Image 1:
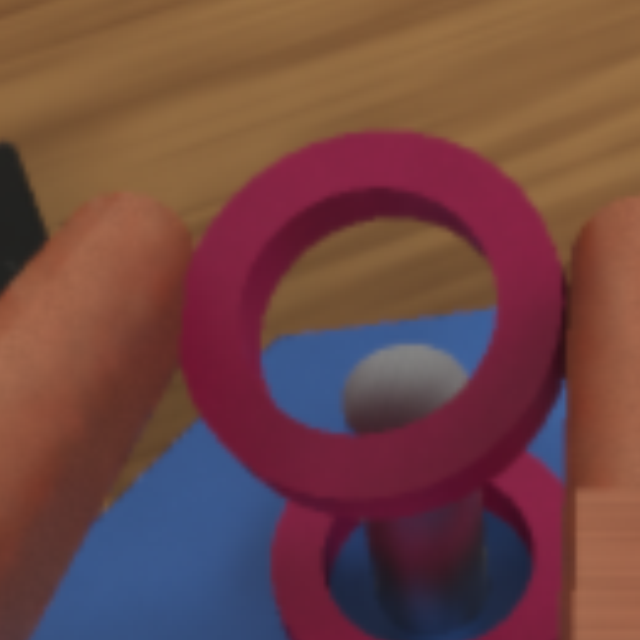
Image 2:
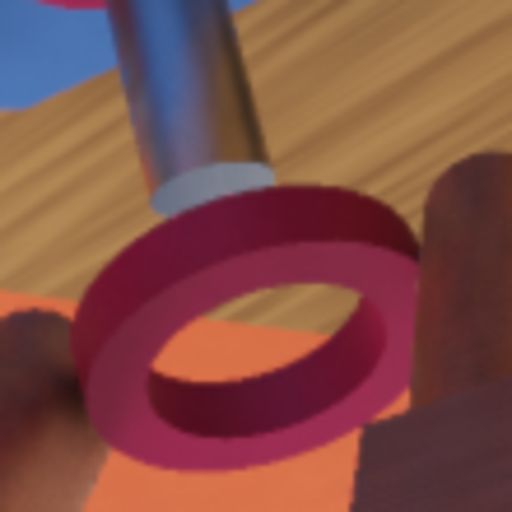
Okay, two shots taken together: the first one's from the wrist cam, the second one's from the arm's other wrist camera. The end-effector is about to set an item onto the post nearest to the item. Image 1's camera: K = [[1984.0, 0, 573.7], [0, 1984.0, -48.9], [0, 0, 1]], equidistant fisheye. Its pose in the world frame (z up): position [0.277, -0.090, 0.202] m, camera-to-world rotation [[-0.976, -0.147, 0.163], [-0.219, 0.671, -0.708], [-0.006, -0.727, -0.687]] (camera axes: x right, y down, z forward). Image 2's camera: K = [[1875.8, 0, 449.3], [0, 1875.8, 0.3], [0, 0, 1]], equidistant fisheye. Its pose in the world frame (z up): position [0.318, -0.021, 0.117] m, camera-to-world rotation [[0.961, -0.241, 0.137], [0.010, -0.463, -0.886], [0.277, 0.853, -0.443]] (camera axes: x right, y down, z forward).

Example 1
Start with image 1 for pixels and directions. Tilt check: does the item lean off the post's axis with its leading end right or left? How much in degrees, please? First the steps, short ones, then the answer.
Leading end at (383, 336)
10 mm back along its center line: (356, 294)
If it were straight, that would be at (374, 266)
The difference has a component of 21.0 px left
At about 12.01 px/mm, that's 21.0 / 12.01 = 1.7 mm
Its rear end leans asin(1.7 / 10) = 10° that way, so its leading end points right
Final answer: 10° right
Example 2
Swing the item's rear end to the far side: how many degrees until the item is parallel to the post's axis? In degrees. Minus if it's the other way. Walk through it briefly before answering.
Leading end at (383, 336)
10 mm back along its center line: (356, 294)
If it were straight, that would be at (374, 266)
The difference has a component of 22.5 px to the near side
At about 9.51 px/mm, that's 22.5 / 9.51 = 2.4 mm
Its rear end leans asin(2.4 / 10) = 14° that way, so its leading end points to the far side
Final answer: 14
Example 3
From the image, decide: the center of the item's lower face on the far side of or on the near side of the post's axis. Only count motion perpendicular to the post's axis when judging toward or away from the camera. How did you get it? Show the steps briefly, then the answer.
Image 1: leading end at (383, 336), post at (407, 397)
Image 2: leading end at (247, 306), post at (212, 191)
Let g be the gap along the axis, d the offset away from image 1's camera, and s the offset to the right in image 1
s ≈ -1.4 mm
In image 1 it looks 5.6 mm out along the axis: 0.56 g + 0.83 d + 0.01 s = 5.6
In image 2 it looks 11.1 mm out along the axis: 0.92 g + 0.36 d + 0.15 s = 11.1
Solving: g = 13.1 mm, d = -2.1 mm
Final answer: Near side
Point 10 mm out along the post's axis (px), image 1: (399, 335)
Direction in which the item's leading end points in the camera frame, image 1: [0.14, 0.51, 0.85]
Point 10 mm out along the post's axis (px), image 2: (237, 286)
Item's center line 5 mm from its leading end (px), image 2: (263, 349)
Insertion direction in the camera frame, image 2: [-0.28, -0.85, 0.44]
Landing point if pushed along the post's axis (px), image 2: (215, 180)
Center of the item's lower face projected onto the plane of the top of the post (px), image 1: (395, 416)
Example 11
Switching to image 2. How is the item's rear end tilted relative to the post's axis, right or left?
Right
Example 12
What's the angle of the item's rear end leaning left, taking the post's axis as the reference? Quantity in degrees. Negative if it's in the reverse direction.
-4
